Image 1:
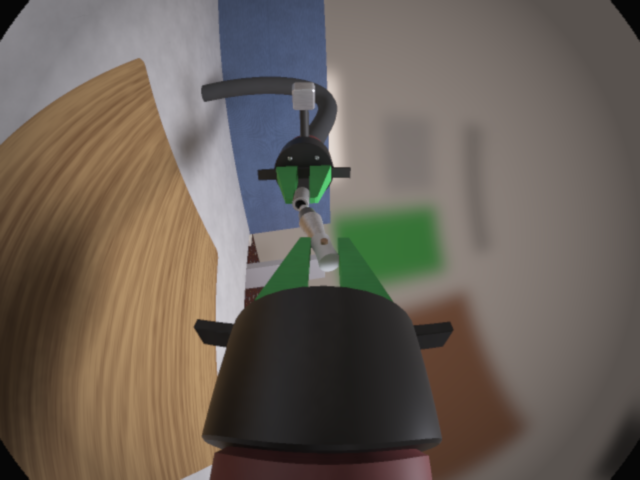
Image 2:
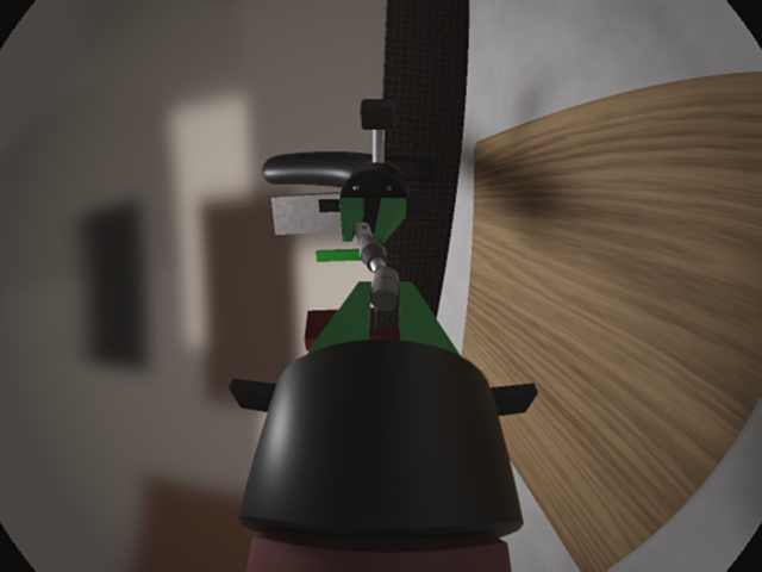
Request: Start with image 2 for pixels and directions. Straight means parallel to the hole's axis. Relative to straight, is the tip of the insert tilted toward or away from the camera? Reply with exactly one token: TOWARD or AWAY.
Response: TOWARD

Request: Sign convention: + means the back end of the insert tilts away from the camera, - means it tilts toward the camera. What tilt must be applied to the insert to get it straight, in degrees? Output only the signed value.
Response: -2

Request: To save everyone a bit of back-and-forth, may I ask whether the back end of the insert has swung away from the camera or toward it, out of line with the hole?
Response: Away

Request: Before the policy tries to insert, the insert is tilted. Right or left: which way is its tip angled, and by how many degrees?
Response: Right, 16 degrees

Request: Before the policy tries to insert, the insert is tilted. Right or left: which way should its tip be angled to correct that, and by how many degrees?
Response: Left, 16 degrees

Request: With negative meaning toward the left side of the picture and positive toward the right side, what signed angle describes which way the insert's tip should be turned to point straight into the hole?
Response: -16°

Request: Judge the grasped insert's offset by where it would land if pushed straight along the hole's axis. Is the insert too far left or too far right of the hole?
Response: left

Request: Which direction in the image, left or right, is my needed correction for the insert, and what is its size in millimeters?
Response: Right, 4.1 mm
